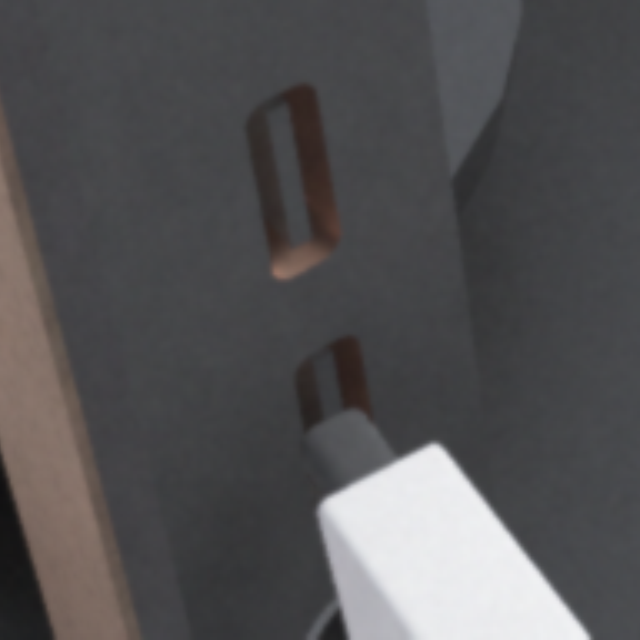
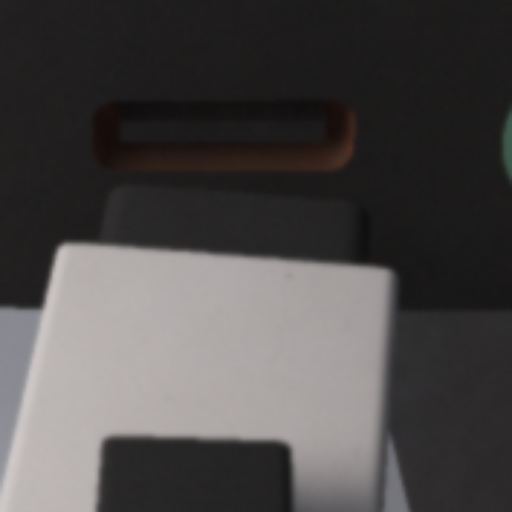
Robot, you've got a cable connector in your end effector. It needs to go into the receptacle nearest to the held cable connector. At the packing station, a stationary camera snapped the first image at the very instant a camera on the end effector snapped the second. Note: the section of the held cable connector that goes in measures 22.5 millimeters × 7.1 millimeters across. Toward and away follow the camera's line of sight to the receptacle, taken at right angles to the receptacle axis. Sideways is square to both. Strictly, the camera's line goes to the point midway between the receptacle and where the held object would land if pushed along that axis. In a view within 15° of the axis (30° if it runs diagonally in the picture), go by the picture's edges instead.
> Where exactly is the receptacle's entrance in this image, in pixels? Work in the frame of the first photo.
x=338, y=423
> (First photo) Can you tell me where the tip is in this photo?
x=348, y=501
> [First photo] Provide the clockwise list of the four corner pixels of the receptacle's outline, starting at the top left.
x=291, y=365, x=357, y=327, x=383, y=477, x=320, y=515
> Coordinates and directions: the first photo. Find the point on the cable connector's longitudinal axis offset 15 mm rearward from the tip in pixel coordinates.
x=420, y=601
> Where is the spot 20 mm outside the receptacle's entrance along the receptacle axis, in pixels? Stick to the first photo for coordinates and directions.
x=451, y=559
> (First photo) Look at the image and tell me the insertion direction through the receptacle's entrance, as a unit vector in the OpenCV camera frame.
[-0.56, -0.46, 0.69]
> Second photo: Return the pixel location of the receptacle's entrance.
x=222, y=136
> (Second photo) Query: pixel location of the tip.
x=237, y=222
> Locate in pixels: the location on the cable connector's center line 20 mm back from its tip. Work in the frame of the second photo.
x=213, y=385
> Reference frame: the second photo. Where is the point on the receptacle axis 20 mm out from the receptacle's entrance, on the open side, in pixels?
x=227, y=275
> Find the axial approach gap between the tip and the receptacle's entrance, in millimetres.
7.6 mm
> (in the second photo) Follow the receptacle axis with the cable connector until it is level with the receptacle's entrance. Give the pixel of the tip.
x=235, y=171
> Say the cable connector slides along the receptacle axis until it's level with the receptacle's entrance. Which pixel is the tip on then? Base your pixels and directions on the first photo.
x=307, y=450
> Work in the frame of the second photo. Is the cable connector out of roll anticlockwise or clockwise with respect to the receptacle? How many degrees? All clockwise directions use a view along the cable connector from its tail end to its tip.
0°
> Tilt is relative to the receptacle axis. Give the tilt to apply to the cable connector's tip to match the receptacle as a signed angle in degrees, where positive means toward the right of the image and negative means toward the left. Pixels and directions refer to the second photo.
-7°
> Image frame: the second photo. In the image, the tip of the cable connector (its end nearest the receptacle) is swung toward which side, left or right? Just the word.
right
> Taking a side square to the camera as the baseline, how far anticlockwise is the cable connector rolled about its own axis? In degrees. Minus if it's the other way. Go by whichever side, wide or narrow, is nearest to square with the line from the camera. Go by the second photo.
5
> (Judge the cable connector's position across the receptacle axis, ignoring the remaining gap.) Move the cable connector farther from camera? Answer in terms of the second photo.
No
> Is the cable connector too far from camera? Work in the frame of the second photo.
Yes
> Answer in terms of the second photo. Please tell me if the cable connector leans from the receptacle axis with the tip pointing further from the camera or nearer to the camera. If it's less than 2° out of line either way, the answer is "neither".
Nearer
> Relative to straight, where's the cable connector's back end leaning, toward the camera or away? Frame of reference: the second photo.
It's leaning away from the camera.
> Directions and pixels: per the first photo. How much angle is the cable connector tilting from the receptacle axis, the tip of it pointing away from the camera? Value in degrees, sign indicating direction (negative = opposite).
8
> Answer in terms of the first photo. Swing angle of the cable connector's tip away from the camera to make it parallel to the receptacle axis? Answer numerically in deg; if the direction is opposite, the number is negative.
-8
